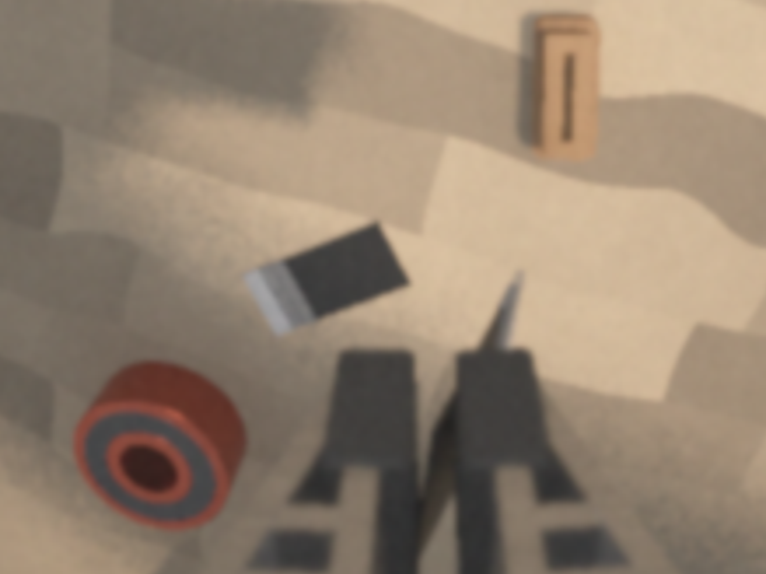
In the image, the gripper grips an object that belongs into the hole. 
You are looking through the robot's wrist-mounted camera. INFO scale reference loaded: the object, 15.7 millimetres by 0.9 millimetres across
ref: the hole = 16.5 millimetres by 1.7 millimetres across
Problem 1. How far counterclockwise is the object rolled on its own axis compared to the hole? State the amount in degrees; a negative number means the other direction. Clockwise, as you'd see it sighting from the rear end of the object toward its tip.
-8

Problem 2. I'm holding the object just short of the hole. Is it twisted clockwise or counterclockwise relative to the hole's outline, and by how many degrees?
Clockwise, 8 degrees.

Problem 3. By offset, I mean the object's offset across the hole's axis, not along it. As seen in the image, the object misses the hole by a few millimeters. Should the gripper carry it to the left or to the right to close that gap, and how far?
To the right, 12 mm

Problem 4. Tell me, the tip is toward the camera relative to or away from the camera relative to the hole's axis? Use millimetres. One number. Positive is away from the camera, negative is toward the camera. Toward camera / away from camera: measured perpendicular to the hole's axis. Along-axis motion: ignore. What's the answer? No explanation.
7

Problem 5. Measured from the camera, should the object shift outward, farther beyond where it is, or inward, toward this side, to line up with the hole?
Inward

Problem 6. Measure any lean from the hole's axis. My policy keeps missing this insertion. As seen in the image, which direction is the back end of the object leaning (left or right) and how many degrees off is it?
Left, 12 degrees

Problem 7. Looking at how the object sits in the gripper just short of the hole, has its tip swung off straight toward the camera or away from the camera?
Its tip has swung 4° away from the camera.

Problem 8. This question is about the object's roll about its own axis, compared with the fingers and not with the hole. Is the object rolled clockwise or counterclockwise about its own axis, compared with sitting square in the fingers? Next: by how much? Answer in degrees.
8 degrees clockwise

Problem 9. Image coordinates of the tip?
(510, 331)

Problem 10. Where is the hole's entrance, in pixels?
(567, 98)

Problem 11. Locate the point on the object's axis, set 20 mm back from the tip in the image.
(463, 425)

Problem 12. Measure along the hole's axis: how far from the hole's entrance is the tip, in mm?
70 mm

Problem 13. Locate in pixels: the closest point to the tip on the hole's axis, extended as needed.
(608, 268)

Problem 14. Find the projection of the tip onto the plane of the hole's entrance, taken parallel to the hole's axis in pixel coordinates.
(509, 140)

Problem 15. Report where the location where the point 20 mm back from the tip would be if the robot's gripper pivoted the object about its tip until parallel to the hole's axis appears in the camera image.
(510, 436)
